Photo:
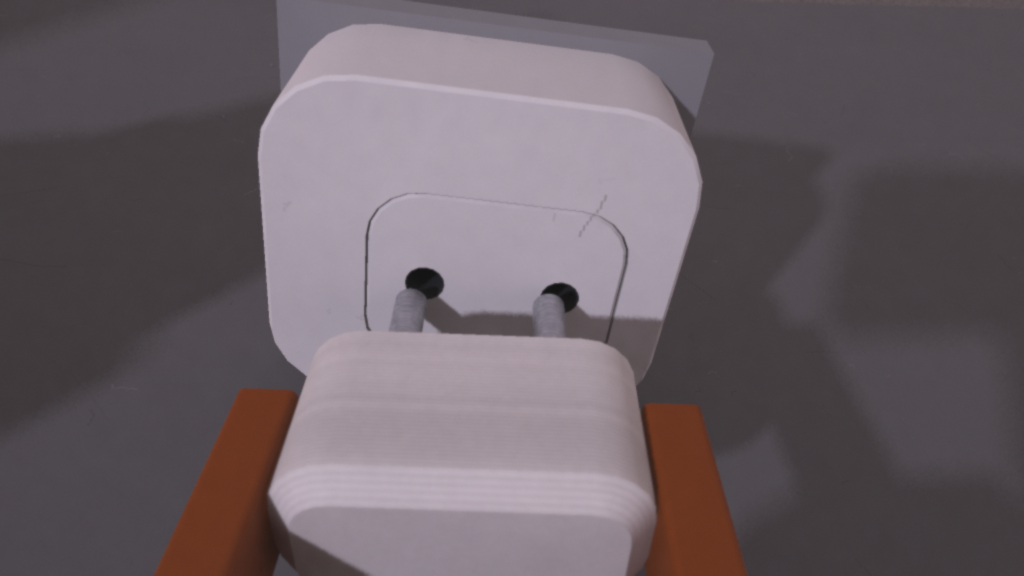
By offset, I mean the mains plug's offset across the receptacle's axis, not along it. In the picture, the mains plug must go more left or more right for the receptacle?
More right
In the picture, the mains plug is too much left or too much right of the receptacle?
Too much left
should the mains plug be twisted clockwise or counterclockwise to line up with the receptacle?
clockwise
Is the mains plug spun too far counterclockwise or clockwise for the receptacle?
Counterclockwise
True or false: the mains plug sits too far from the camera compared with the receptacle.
True
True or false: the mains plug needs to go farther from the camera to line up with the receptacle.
False
